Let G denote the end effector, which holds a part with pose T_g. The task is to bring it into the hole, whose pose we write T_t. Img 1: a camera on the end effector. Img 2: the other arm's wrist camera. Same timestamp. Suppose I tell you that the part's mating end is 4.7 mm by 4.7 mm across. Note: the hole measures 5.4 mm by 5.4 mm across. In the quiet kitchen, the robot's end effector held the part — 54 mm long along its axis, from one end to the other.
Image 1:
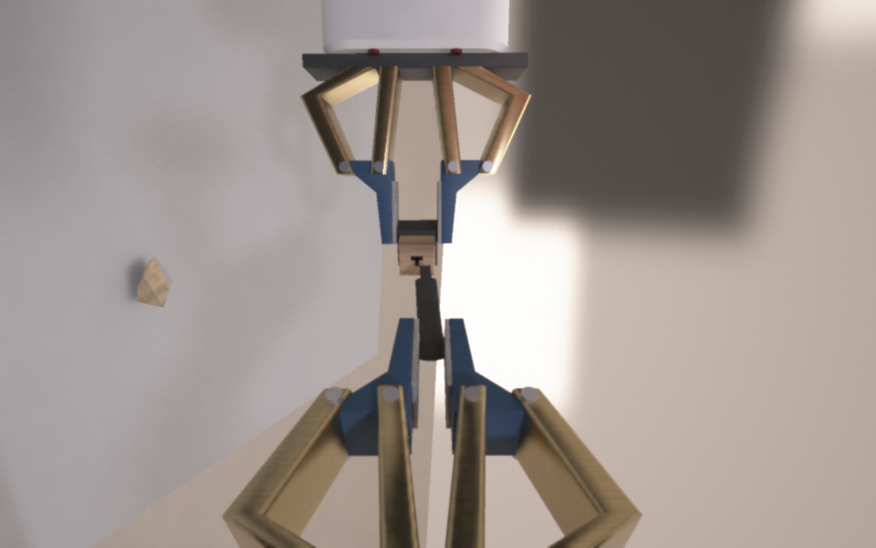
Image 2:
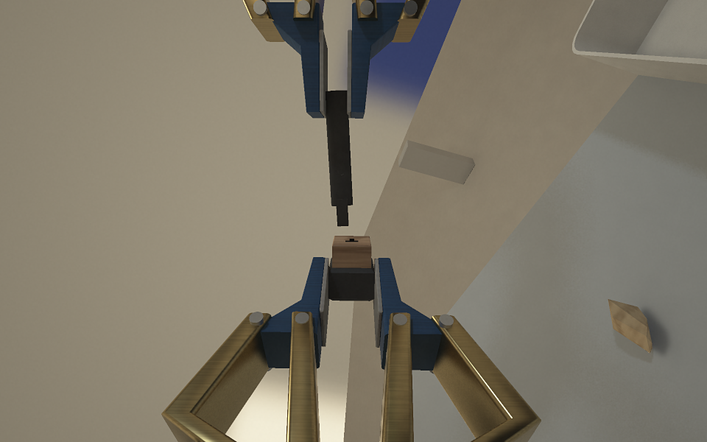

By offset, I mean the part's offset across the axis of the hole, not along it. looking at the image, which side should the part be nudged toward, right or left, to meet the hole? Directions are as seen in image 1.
left
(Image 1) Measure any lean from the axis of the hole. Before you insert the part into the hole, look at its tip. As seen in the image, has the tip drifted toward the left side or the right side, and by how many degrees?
The left side, 3.2 degrees
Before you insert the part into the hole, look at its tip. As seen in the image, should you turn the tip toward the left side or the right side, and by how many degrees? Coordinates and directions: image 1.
The right side, 3.2 degrees
